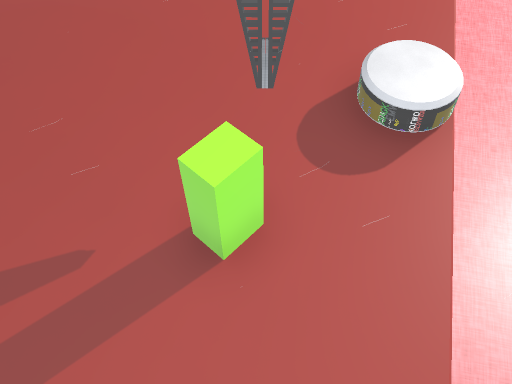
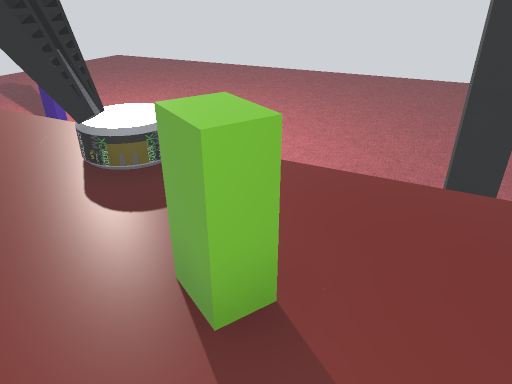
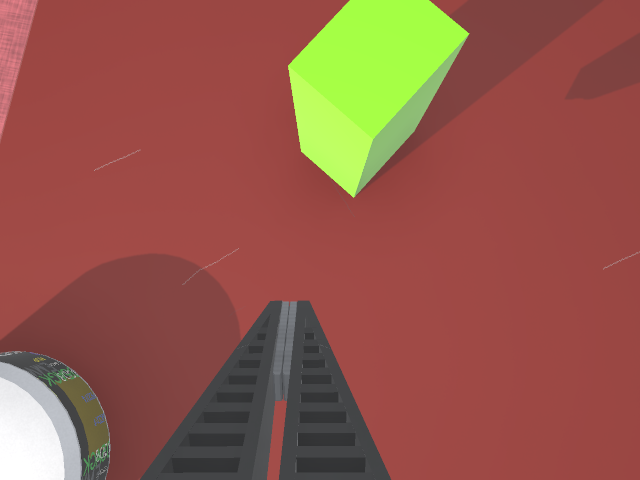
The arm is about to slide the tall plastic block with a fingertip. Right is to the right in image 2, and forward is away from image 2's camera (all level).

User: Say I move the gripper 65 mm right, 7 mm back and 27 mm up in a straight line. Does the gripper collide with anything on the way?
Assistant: No
